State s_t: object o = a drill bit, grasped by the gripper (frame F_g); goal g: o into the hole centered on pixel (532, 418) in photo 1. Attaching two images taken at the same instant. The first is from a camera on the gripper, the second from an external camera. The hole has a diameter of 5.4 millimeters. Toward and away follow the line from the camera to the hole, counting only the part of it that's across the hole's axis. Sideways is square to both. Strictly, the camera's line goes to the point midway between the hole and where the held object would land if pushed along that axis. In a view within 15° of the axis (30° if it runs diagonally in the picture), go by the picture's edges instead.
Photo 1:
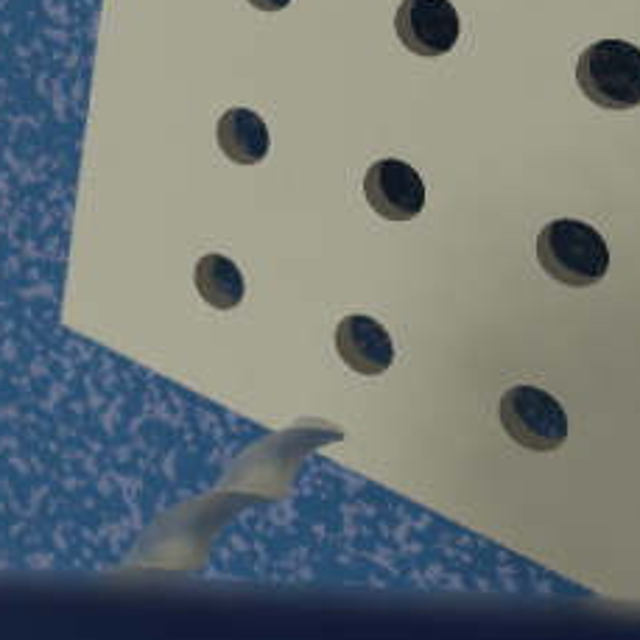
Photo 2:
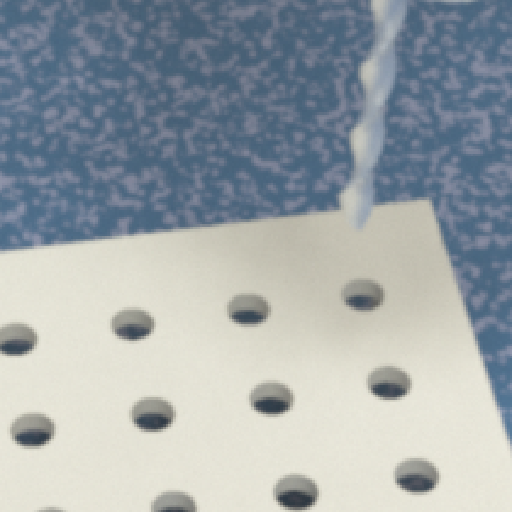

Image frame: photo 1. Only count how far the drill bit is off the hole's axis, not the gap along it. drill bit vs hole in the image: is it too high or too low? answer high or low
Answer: high
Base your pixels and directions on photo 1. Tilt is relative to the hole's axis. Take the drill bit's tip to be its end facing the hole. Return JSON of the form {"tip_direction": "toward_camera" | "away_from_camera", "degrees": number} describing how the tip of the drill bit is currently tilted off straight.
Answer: {"tip_direction": "toward_camera", "degrees": 3}
